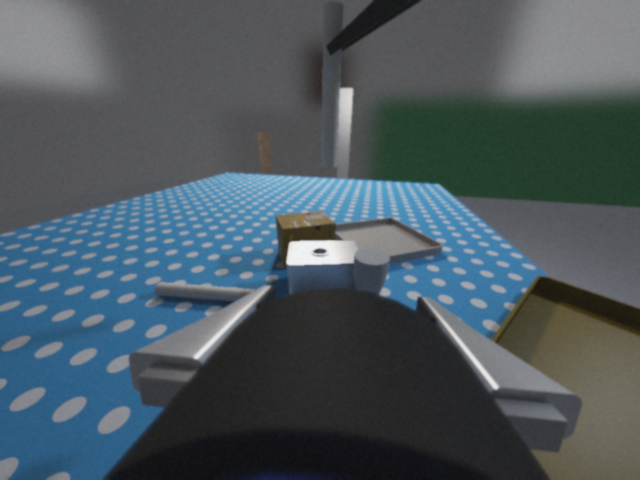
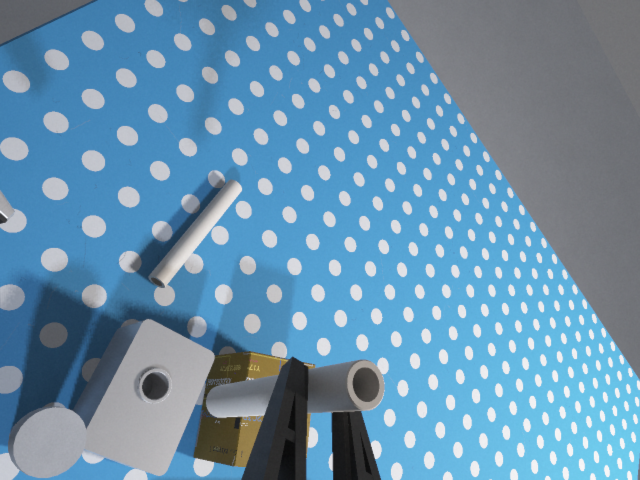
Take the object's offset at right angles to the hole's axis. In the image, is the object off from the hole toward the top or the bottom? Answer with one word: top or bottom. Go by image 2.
bottom

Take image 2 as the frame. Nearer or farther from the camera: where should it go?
farther

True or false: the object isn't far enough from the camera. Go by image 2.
True

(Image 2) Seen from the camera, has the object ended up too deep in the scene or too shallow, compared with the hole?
Too shallow

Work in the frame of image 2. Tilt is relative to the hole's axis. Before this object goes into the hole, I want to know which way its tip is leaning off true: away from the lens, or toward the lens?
Away from the lens

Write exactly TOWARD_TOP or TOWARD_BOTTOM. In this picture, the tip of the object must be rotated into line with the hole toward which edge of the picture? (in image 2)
TOWARD_TOP

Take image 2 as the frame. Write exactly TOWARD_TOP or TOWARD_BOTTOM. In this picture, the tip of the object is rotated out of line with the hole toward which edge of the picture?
TOWARD_BOTTOM
